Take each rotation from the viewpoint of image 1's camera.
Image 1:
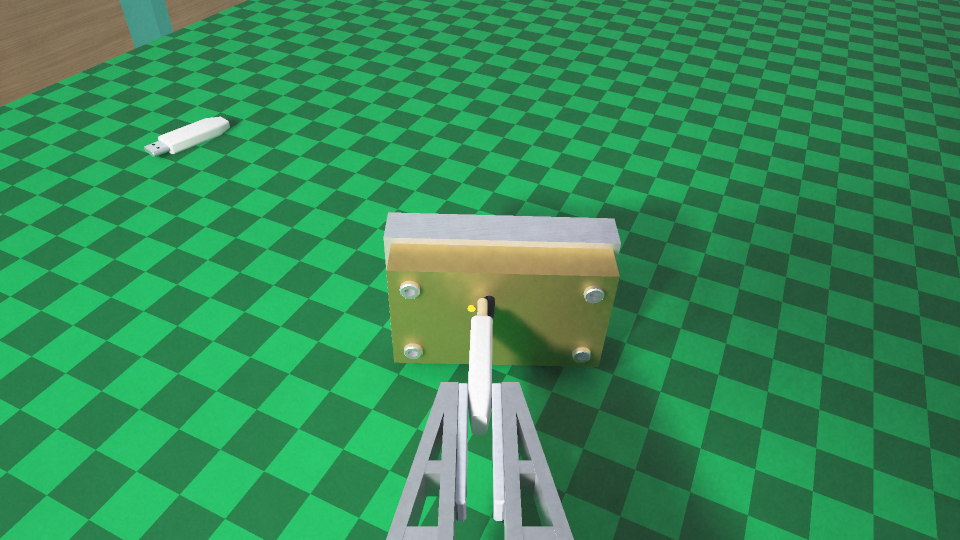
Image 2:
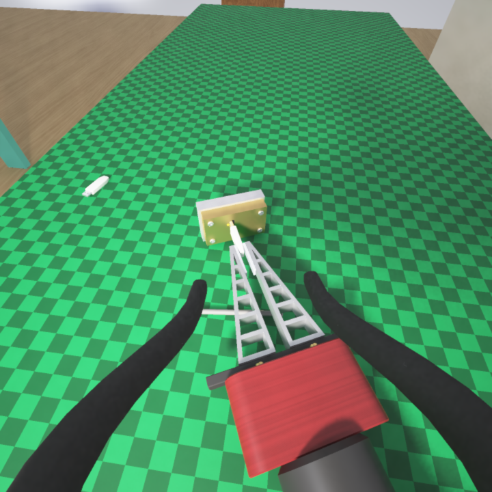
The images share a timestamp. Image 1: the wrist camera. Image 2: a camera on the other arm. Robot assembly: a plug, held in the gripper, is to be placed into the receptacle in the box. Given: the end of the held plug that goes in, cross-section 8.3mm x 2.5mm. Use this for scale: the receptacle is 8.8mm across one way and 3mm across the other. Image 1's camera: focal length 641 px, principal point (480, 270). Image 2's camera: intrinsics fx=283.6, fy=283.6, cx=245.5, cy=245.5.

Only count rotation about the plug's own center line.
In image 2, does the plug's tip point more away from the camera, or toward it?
Away
